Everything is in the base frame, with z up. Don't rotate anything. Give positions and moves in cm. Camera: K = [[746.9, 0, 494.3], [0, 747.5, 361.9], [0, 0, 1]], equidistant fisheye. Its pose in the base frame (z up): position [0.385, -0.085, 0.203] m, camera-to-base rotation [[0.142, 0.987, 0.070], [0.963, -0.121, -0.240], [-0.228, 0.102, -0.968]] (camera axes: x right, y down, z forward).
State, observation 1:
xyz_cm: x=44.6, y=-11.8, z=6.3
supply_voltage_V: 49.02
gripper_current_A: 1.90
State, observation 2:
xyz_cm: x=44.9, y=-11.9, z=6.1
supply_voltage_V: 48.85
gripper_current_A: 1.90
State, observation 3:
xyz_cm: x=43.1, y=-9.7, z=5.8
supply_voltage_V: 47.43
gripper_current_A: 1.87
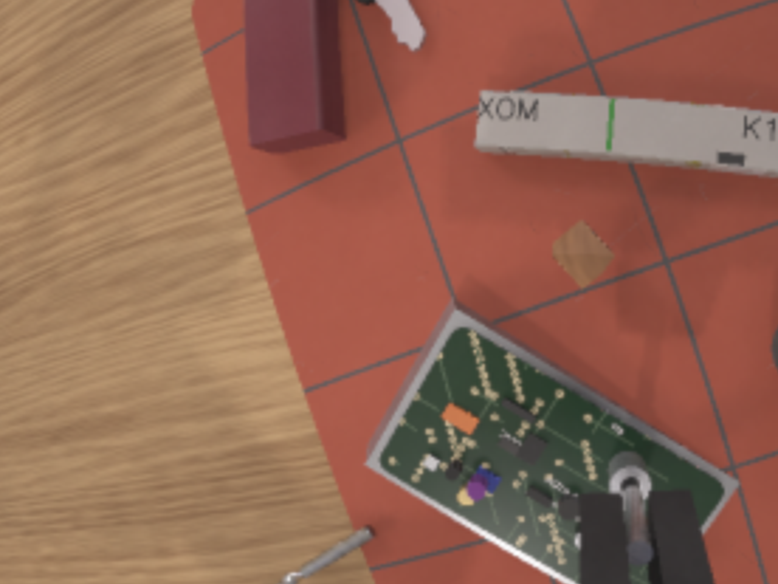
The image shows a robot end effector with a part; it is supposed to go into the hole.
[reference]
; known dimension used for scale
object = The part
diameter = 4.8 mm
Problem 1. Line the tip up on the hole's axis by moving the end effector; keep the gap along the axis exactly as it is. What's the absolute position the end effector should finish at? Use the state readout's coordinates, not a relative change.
x=43.1, y=-9.7, z=5.8

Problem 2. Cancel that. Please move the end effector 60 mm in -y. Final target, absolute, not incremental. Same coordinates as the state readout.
x=43.1, y=-15.7, z=5.8

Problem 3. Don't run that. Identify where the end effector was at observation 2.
x=44.9, y=-11.9, z=6.1
